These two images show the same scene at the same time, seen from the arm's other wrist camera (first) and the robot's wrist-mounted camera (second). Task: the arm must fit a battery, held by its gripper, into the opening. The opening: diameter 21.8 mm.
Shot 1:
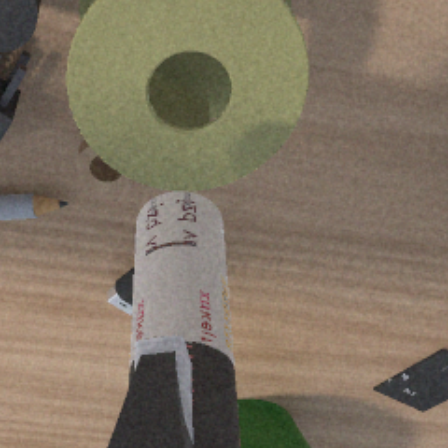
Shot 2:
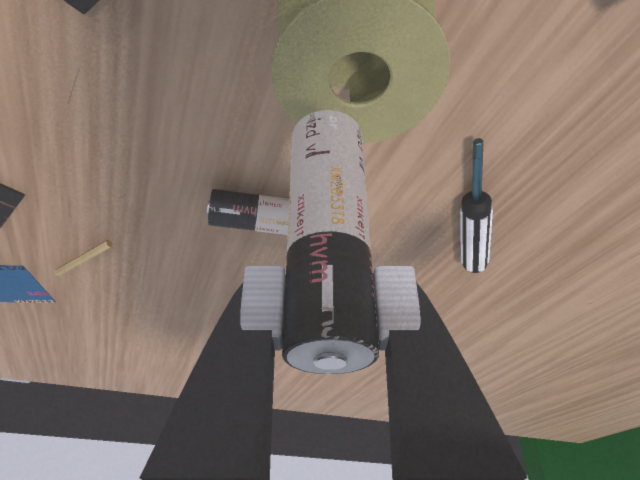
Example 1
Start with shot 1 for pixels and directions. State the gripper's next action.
Shift the battery 0.0036 m right and 0.0128 m to the near side. Then slide it straight in.
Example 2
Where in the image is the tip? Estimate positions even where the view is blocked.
(179, 225)
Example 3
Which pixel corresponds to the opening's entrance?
(190, 94)
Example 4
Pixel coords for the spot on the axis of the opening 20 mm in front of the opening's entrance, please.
(192, 140)
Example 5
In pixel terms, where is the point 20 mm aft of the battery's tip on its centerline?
(180, 286)
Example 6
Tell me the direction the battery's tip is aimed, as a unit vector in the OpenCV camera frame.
[0.00, -0.81, 0.59]
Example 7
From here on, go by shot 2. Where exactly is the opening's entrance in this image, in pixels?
(359, 81)
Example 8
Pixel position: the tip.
(327, 137)
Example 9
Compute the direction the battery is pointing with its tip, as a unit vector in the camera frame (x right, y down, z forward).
[0.00, -0.81, 0.59]
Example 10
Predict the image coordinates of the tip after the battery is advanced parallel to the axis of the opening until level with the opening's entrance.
(326, 67)
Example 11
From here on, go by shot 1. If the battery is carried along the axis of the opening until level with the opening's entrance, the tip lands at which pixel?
(178, 138)
